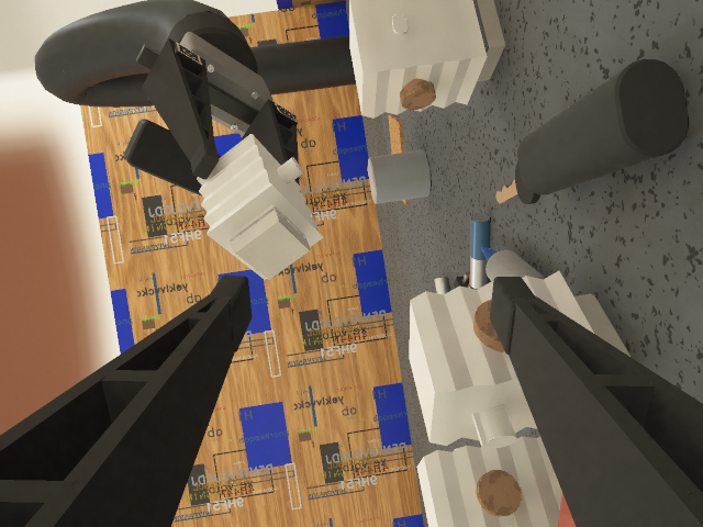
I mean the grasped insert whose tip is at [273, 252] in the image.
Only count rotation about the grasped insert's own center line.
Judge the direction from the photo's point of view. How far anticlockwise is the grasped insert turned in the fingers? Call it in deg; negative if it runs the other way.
-18.6
